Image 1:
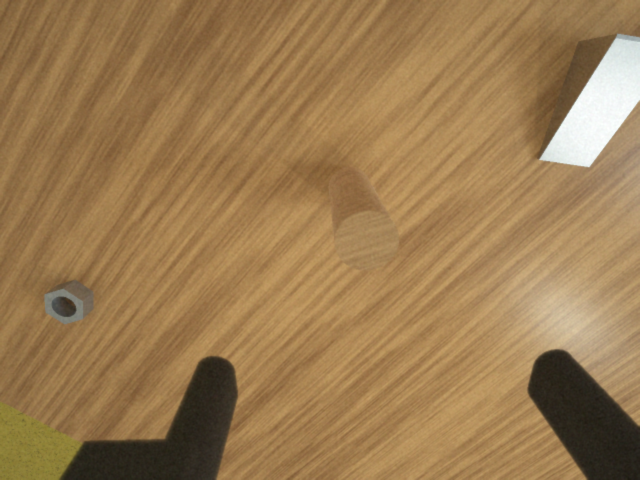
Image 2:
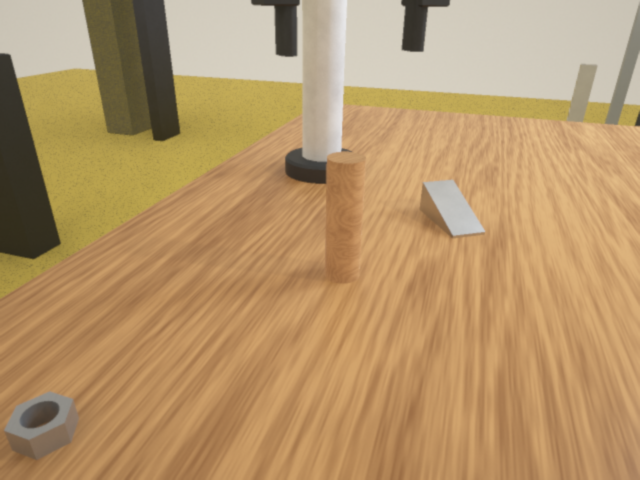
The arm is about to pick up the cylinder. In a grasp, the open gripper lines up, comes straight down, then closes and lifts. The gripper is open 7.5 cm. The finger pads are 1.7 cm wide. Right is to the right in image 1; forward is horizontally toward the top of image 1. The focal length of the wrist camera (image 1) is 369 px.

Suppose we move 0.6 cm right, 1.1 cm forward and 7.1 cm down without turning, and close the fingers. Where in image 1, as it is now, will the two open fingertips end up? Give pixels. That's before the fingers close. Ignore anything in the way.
[283, 240] and [460, 236]

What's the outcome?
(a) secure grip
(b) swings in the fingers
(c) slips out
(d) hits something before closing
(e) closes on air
a
